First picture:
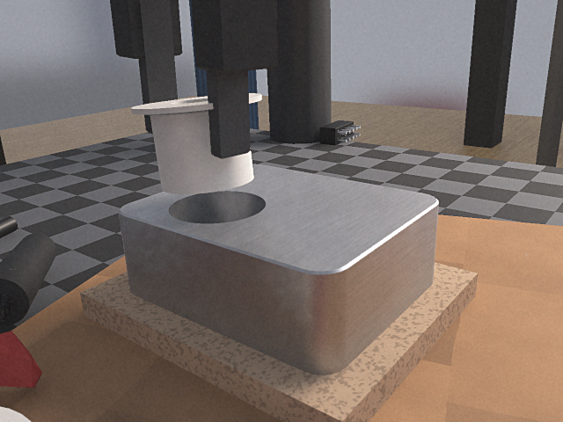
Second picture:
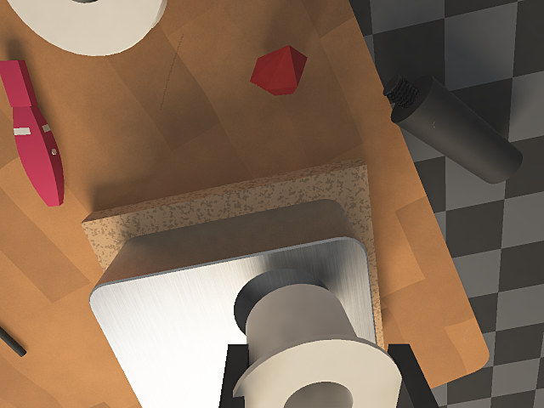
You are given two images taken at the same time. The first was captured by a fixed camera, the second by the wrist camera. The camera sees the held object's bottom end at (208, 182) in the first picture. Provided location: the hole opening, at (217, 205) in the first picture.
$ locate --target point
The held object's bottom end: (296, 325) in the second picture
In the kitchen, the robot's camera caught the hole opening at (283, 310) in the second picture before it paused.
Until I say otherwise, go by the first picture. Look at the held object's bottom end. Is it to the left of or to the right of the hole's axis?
Left
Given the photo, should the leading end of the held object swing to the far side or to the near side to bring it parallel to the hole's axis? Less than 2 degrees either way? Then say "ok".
Far side
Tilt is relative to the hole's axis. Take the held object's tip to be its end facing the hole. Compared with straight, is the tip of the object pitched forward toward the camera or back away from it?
The tip is pitched forward toward the camera.
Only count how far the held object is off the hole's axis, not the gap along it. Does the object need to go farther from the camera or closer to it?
Closer to the camera, by 2.8 mm.
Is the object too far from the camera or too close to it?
Too far from the camera, by 2.8 mm.
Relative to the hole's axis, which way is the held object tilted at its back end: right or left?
Left
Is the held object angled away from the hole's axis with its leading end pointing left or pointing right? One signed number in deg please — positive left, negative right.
-3
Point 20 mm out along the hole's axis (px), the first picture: (213, 159)
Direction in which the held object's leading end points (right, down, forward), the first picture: [0.09, 0.96, 0.27]
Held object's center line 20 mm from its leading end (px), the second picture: (307, 369)
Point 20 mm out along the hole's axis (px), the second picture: (287, 349)
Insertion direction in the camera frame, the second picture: [-0.04, -0.40, 0.92]
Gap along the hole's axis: 9.7 mm
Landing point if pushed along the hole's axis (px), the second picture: (293, 308)
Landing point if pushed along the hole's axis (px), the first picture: (210, 204)
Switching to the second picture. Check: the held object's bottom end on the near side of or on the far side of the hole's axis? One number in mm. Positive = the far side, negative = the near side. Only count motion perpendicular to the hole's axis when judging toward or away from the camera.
-0.7
